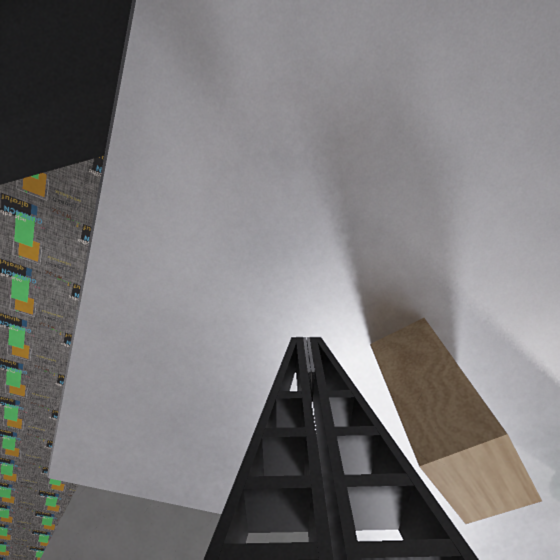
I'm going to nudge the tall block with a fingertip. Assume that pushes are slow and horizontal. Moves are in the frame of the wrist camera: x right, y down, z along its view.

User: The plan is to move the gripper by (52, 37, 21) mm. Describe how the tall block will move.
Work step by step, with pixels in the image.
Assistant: The push goes from (305, 351) to (425, 427).
In the image, it goes mostly right.
The center of mass is at (442, 411). Projected to the push's height, it's at (461, 445).
The push's line passes through the center of mass.
Pushing right, through the center of mass, slides it with almost no turn.
Answer: It slides along with almost no turn.
